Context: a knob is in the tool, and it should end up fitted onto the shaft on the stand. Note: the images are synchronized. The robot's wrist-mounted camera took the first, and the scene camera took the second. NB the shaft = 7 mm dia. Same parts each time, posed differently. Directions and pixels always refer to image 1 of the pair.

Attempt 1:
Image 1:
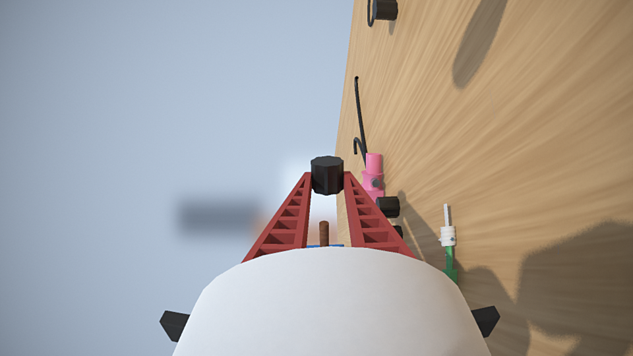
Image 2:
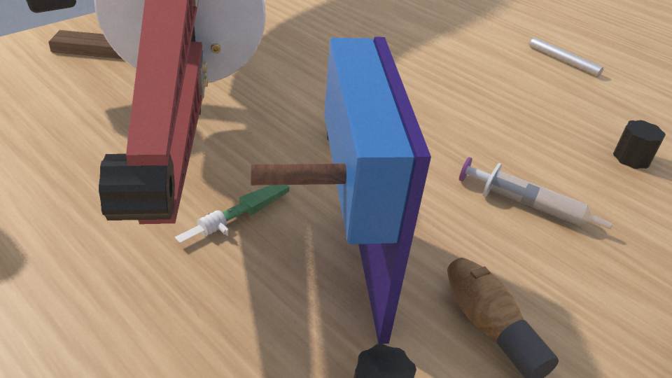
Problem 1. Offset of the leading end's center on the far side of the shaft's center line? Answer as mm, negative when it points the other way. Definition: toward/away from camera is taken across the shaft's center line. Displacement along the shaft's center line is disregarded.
1.8
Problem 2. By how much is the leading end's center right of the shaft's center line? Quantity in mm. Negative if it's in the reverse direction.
3.0
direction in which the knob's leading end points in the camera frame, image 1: [0.03, 0.92, 0.39]
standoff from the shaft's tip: 25.9 mm

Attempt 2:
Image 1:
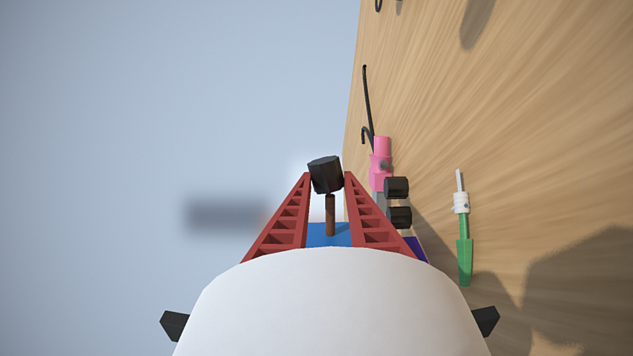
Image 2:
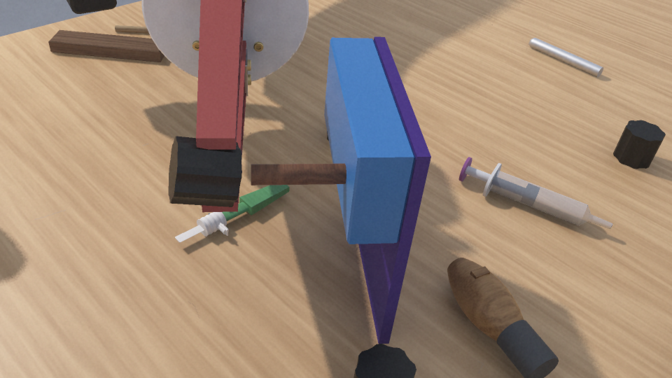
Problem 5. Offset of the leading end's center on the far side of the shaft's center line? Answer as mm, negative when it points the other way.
-0.1
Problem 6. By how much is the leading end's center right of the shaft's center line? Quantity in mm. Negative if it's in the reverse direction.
0.0
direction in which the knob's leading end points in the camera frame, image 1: [0.25, 0.94, 0.26]
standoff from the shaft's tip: 5.3 mm

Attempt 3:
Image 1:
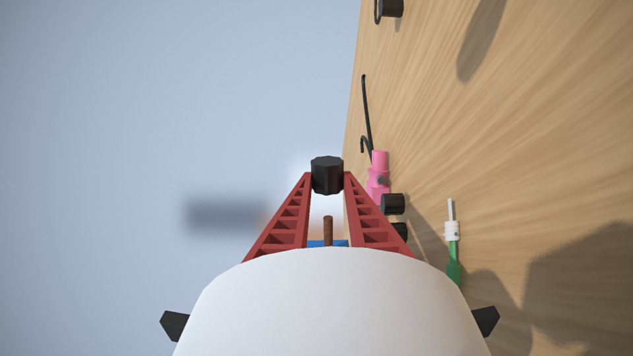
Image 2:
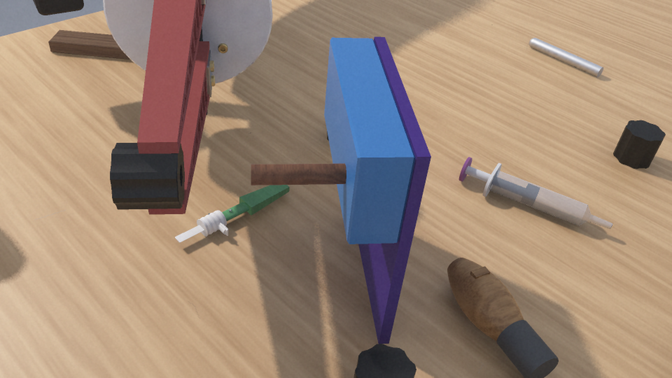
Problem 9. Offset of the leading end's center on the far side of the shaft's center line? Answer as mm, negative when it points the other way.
0.0
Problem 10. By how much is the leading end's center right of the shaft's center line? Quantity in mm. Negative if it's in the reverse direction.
0.0
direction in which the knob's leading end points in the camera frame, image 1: [0.03, 0.92, 0.39]
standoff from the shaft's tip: 22.5 mm

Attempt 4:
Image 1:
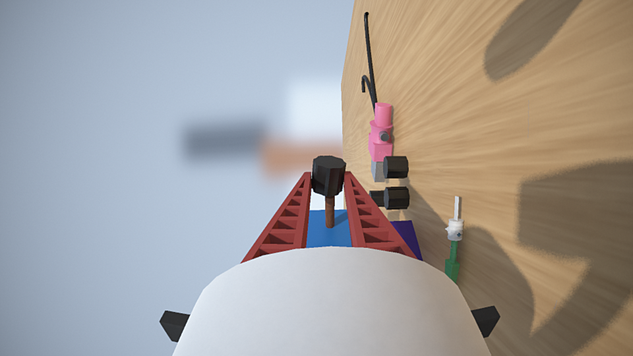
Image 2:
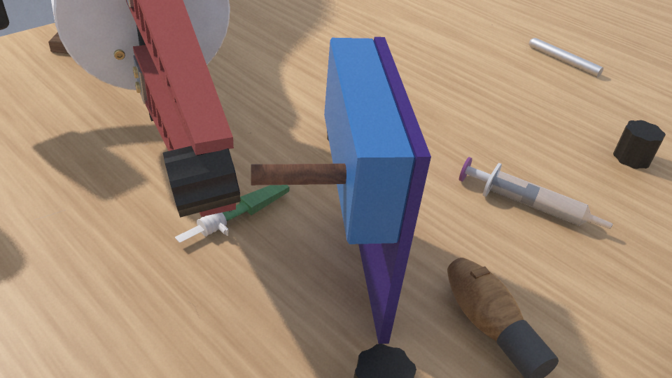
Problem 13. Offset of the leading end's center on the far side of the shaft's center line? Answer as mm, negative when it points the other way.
0.0
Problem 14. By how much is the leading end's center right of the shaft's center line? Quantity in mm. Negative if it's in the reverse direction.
-2.2
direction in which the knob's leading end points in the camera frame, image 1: [-0.09, 0.89, 0.45]
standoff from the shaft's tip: 6.0 mm

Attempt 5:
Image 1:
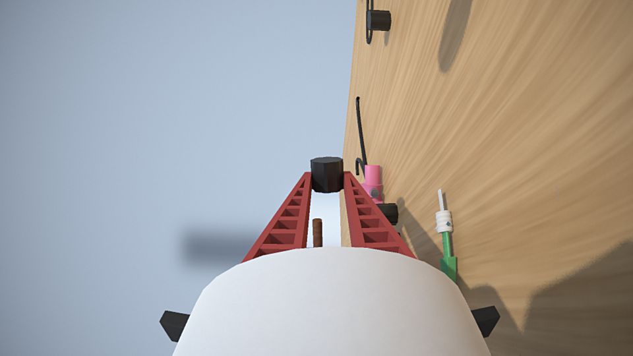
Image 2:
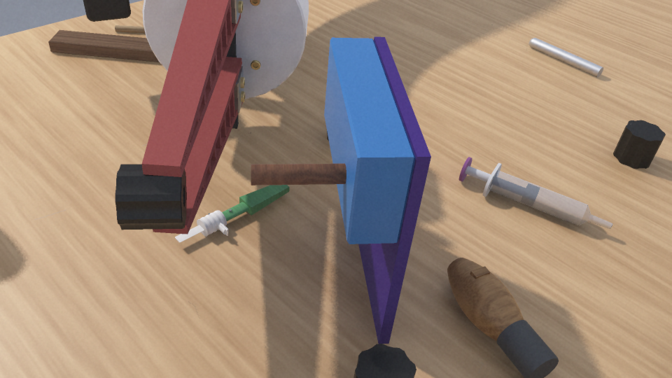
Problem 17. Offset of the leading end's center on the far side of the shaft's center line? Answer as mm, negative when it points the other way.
1.3
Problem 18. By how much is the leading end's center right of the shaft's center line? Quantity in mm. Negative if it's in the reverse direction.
7.8
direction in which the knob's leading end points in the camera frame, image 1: [0.05, 0.96, 0.26]
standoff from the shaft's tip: 22.1 mm

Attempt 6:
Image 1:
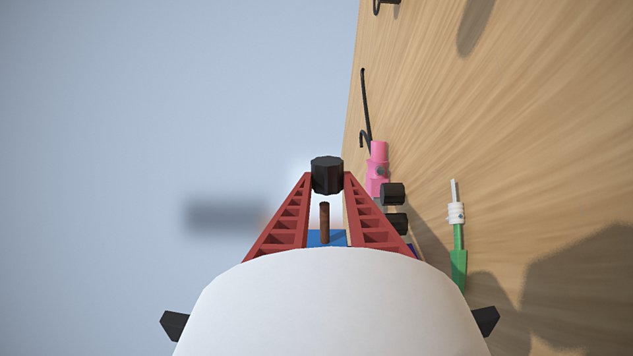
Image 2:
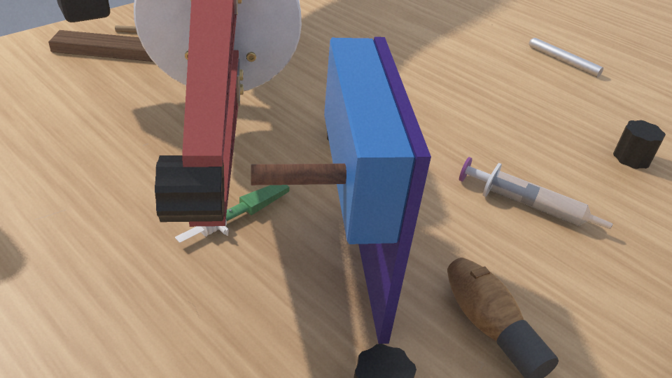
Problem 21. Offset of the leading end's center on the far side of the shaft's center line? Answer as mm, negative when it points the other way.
3.9
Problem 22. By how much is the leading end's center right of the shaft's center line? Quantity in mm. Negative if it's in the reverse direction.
2.4
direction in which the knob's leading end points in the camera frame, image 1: [0.03, 0.92, 0.39]
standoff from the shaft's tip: 9.1 mm
